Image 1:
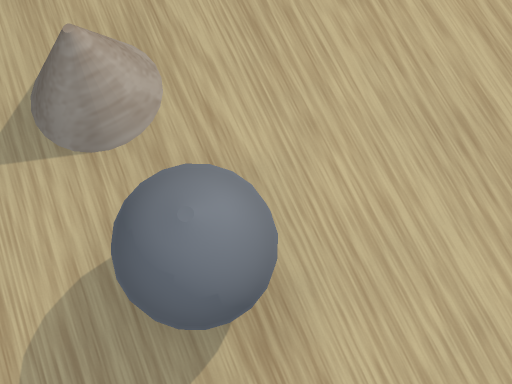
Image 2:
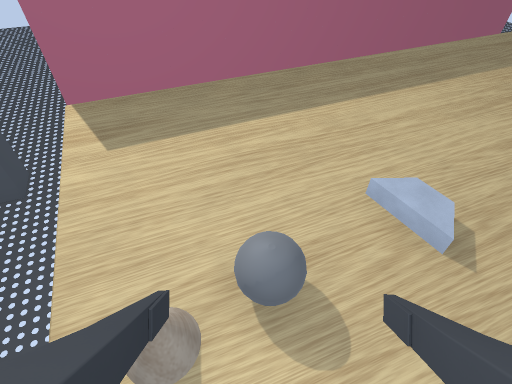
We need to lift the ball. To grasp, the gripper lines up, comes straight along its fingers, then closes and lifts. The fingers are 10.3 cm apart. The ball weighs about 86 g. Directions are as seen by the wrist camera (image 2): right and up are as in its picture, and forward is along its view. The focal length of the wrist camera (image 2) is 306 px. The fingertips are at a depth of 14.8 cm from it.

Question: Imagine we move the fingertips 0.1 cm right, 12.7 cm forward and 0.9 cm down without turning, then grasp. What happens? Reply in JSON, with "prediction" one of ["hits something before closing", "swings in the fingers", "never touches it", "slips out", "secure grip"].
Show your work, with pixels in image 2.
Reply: Open fingertips: (210, 262) and (325, 264)
Their height above the table: 3.7 cm
Way in: clear.
The fingers overlap it by 3.1 cm from their tips.
Width at the pads: 6.4 cm
Once gripped, the pads press on it head-on.
Weight: about 86 g
Center of mass: (270, 267)
The pads can hold that.
Answer: {"prediction": "secure grip"}
